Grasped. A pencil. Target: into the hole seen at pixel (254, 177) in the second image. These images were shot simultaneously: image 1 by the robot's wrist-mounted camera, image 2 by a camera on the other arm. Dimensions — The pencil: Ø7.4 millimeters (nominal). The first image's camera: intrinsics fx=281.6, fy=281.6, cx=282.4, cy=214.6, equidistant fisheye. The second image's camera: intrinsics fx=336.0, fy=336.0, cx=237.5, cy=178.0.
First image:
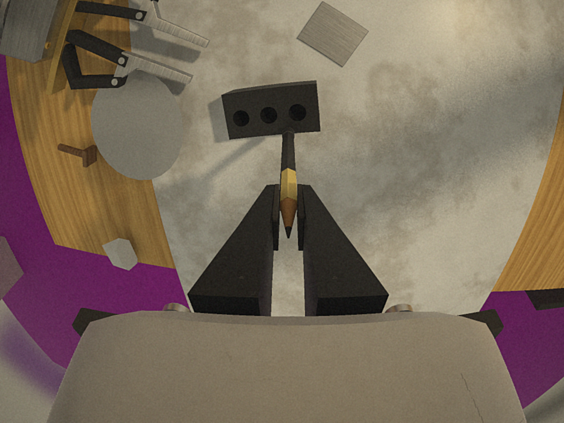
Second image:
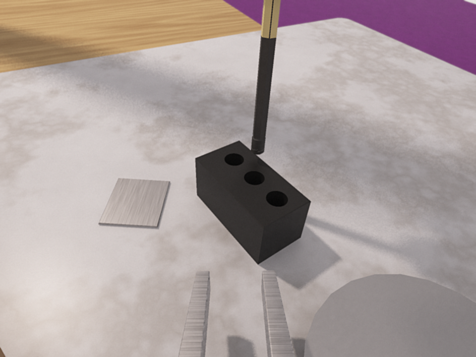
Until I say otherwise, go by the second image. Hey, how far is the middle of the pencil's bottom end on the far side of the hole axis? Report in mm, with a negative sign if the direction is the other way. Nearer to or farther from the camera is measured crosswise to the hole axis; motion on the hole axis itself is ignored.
+15.9
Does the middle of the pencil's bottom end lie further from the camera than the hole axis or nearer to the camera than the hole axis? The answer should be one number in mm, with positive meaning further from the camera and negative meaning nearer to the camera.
+15.9
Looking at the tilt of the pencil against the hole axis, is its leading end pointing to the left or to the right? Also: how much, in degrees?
1 degree right
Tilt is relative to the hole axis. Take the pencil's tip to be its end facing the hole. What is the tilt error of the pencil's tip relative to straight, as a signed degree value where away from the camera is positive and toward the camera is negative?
-6°
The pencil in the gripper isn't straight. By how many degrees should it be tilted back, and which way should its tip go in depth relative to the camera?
6°, tip away from the camera
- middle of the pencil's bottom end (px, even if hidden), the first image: (288, 132)
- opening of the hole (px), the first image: (268, 115)
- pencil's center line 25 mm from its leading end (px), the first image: (288, 146)
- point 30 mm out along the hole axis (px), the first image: (259, 126)
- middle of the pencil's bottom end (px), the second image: (257, 152)
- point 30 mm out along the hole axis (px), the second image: (259, 130)
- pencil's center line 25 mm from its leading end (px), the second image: (261, 110)
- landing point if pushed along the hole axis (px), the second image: (256, 158)
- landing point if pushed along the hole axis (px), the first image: (289, 130)
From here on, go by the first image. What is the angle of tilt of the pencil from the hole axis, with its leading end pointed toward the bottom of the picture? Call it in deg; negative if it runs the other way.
-3
